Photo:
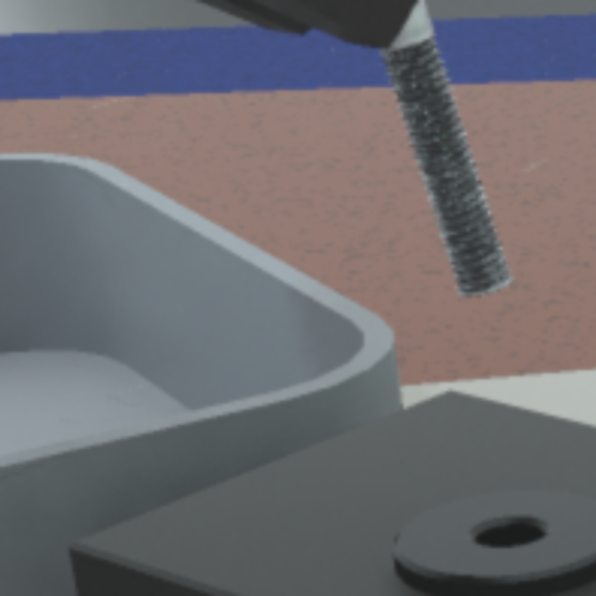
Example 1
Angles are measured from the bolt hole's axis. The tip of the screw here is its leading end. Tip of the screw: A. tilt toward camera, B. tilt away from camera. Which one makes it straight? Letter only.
B

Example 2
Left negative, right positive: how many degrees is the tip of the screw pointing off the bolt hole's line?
11°
